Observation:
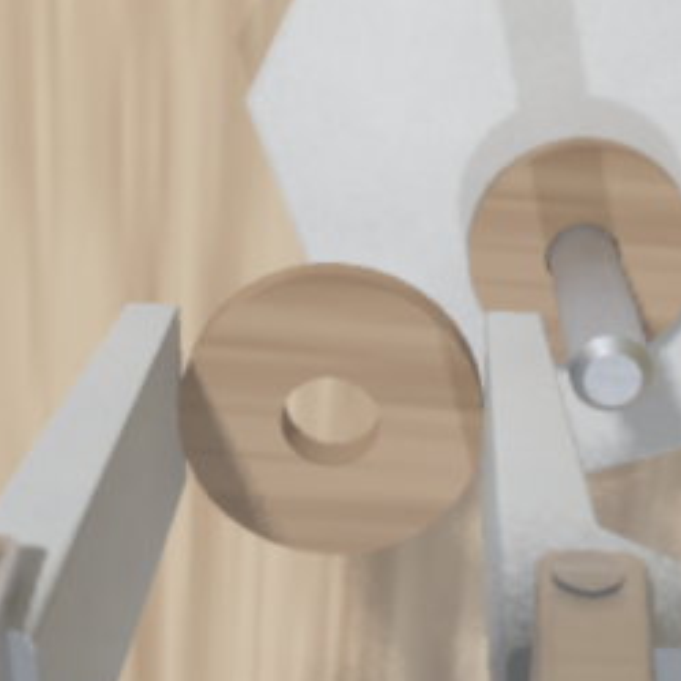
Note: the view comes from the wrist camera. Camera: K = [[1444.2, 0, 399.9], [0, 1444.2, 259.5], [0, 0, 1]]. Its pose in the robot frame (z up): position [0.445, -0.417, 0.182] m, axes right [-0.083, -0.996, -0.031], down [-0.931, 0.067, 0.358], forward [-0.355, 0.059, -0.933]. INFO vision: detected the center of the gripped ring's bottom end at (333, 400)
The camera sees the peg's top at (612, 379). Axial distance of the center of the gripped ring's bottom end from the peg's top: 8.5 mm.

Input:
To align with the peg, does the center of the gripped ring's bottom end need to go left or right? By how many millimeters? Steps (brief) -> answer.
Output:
Leading end at (333, 400), peg at (612, 379)
Gap along the axis ≈ 8.5 mm
Pushed straight on, it lands at (339, 363)
Its miss has a component of 271.9 px left
Scale that way ≈ 9.69 px/mm
Offset = 271.9 / 9.69 = 28.1 mm
Final answer: right, 28.1 mm
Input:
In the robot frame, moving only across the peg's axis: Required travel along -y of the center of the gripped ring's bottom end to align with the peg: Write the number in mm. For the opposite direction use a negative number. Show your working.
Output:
Move right ≈ 28.1 mm, along [-0.03, -1.00, 0.00]
Move to the far side ≈ 3.0 mm, along [-1.00, 0.03, 0.00]
y: 28.1 × -1.0 + 3.0 × 0.03 = -28.0 mm
Final answer: 28.0
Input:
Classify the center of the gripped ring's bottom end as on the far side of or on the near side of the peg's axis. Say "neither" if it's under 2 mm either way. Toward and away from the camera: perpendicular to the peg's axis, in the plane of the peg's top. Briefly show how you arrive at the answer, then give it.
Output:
Leading end at (333, 400), peg at (612, 379)
Gap along the axis ≈ 8.5 mm
Pushed straight on, it lands at (339, 363)
Its miss has a component of 26.2 px to the near side
Scale that way ≈ 8.77 px/mm
Offset = 26.2 / 8.77 = 3.0 mm
Final answer: near side
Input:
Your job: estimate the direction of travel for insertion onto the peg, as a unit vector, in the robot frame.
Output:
[0.00, 0.00, -1.00]
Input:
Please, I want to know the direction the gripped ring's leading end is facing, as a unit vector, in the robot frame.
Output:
[0.00, 0.00, -1.00]
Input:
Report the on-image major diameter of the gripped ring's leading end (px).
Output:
298 px
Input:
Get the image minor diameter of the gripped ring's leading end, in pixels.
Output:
265 px
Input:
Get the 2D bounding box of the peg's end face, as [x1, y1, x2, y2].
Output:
[584, 353, 641, 405]
